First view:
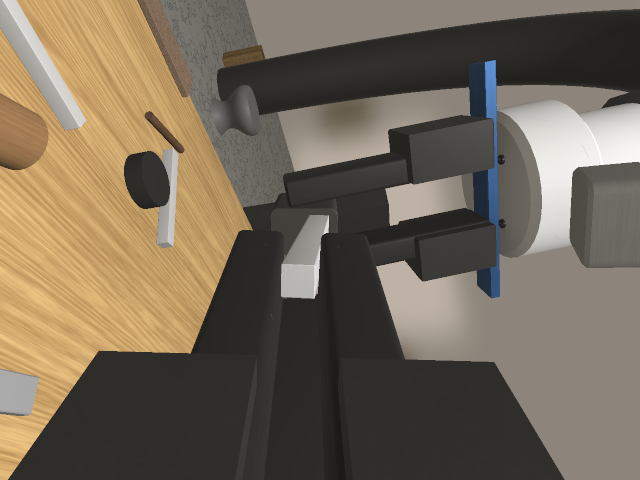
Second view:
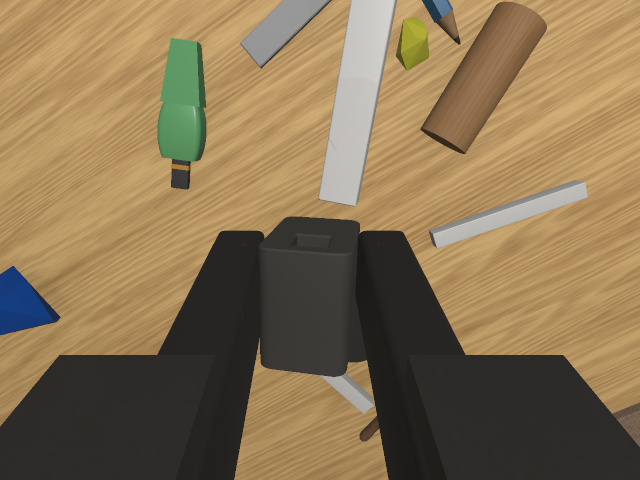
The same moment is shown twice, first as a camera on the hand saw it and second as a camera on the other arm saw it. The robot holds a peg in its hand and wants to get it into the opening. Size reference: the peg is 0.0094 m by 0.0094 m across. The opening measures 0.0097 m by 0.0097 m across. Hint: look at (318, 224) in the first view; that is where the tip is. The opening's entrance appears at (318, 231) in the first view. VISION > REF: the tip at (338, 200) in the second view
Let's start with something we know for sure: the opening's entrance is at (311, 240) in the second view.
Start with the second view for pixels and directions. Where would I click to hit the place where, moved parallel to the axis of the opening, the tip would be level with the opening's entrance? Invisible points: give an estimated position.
(337, 242)
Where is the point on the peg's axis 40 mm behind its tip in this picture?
(369, 27)
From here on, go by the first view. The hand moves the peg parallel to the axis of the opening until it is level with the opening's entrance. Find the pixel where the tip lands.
(319, 218)
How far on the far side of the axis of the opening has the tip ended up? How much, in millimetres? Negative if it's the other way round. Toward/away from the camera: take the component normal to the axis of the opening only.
-6.9
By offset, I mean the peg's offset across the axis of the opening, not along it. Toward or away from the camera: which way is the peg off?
Toward the camera
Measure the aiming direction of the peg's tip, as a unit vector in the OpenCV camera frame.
[0.08, -0.22, 0.97]
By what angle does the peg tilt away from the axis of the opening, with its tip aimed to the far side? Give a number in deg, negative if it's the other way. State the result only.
7
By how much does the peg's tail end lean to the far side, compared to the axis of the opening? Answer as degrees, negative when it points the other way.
-7
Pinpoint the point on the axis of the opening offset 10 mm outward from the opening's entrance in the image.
(318, 237)
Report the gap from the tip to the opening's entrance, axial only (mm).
11.1 mm
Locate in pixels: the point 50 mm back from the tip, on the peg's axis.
(309, 249)
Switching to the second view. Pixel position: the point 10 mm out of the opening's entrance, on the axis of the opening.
(311, 203)
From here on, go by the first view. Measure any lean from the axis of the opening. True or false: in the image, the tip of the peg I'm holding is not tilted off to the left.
True
